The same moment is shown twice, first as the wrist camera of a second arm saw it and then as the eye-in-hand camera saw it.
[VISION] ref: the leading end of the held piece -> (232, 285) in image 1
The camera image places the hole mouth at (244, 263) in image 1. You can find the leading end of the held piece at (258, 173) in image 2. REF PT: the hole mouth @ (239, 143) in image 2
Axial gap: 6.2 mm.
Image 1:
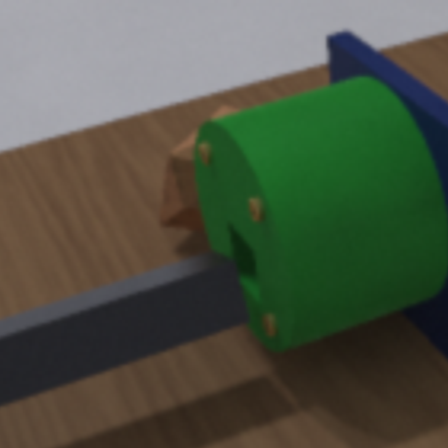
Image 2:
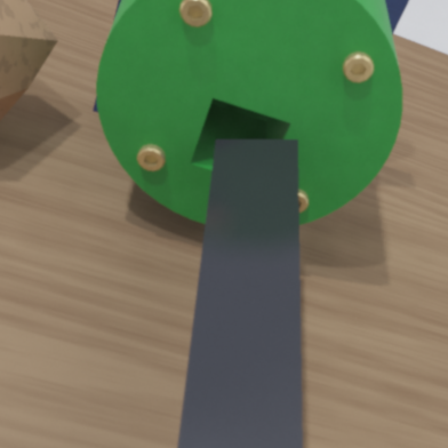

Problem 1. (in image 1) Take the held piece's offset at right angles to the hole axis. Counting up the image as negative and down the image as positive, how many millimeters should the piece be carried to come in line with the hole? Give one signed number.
-4.7 mm
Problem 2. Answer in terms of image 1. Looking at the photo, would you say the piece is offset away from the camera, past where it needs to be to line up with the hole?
No
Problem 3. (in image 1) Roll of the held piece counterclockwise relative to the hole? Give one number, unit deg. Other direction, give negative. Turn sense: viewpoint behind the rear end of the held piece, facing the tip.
20
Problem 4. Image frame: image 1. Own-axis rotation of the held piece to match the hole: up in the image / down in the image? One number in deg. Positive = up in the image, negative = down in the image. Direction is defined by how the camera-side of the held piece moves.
-20
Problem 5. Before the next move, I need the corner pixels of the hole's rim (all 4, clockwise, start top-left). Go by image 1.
(228, 220), (254, 251), (260, 305), (235, 273)
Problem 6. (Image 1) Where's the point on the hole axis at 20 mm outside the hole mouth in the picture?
(177, 285)
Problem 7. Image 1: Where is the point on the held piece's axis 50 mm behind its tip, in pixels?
(57, 343)
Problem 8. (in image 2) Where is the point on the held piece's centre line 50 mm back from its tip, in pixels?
(249, 339)
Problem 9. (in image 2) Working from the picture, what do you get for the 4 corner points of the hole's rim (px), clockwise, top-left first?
(212, 97), (291, 123), (264, 186), (190, 163)
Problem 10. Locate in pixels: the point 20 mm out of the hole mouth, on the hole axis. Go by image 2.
(235, 197)
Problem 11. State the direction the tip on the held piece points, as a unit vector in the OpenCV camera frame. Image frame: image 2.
[0.00, -0.68, 0.73]
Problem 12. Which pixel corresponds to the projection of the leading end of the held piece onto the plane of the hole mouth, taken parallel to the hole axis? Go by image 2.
(258, 157)
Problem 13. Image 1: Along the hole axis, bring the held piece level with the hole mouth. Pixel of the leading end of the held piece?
(252, 278)
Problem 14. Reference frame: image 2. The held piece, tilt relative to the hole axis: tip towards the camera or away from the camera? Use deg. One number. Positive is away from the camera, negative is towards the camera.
0
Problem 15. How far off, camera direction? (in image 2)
3.3 mm too far from the camera.
